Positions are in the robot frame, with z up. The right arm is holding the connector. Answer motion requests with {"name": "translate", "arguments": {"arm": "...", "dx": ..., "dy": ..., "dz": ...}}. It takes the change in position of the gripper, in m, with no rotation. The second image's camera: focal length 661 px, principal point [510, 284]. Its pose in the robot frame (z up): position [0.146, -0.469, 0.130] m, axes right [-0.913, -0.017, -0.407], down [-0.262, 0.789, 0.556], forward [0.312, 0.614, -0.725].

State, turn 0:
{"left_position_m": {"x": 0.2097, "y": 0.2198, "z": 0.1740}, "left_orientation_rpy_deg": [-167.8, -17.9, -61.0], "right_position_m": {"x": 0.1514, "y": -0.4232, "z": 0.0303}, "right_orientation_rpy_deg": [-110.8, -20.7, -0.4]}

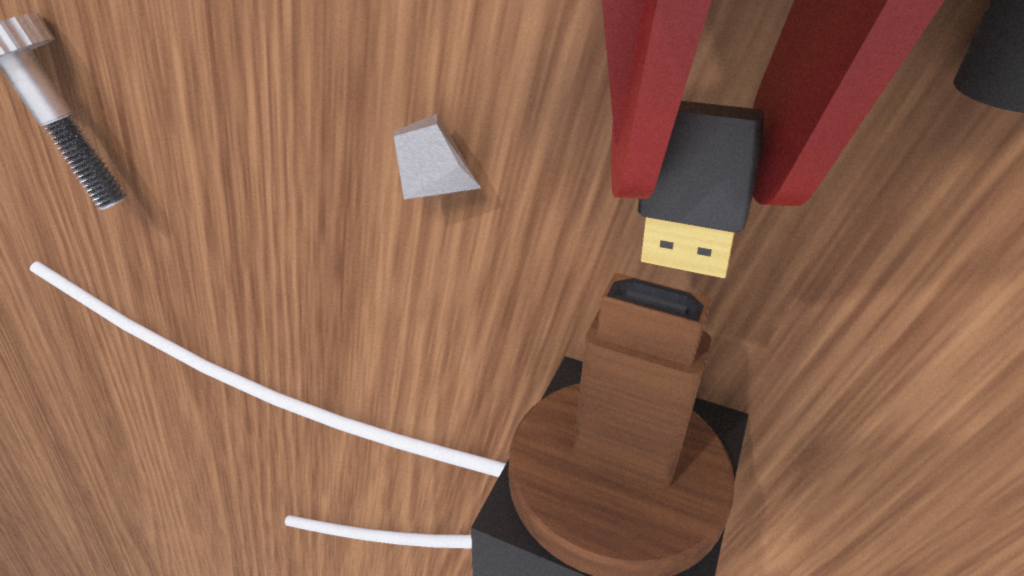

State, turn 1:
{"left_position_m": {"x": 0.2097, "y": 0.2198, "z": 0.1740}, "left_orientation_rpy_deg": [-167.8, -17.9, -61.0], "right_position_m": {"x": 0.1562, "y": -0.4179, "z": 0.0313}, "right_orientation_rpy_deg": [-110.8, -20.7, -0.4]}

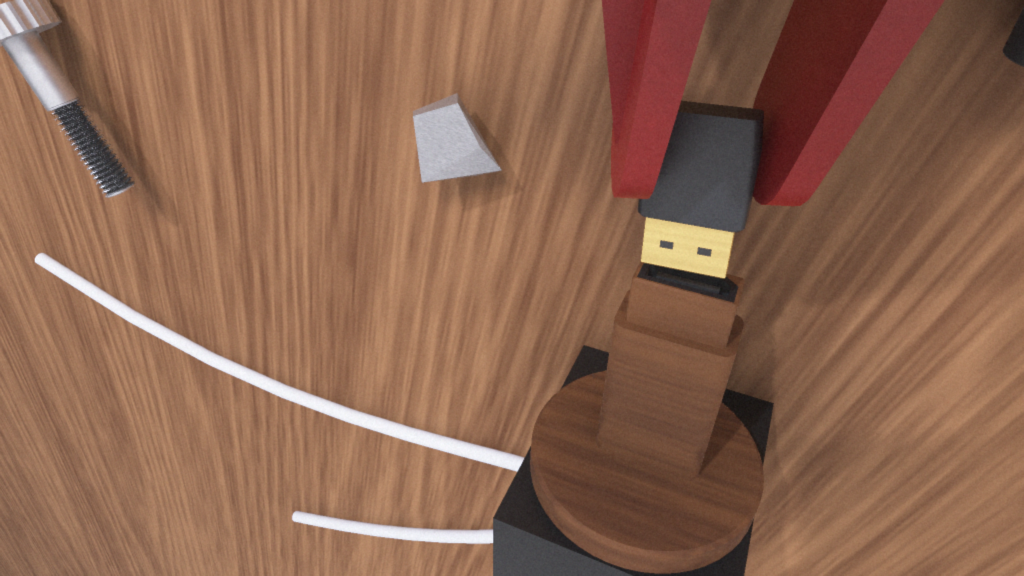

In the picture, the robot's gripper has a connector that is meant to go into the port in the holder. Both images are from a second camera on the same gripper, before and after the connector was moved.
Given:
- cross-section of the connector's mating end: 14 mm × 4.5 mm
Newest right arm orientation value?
[-110.8, -20.7, -0.4]

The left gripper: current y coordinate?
0.2198
